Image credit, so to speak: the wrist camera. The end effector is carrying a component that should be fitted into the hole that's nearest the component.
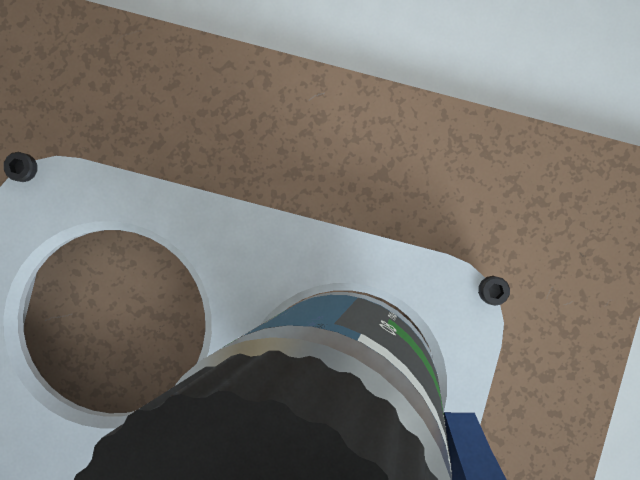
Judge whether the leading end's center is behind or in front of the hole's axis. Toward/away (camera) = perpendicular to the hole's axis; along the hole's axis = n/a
in front

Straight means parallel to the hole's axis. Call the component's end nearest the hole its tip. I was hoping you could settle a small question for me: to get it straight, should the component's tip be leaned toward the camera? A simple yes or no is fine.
Yes

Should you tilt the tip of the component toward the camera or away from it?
toward

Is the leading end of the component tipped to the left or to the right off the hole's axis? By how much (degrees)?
13° right

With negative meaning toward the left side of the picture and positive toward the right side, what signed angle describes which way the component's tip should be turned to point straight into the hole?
-13°

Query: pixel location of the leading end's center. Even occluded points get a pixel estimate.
(345, 380)

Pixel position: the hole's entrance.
(343, 386)

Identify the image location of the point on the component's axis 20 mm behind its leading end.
(323, 424)

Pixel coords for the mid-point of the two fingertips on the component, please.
(319, 424)

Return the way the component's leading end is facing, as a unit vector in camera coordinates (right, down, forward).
[0.23, -0.02, 0.97]

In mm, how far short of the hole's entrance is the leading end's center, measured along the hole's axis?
10.5 mm

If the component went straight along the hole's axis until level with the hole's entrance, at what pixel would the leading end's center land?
(342, 364)
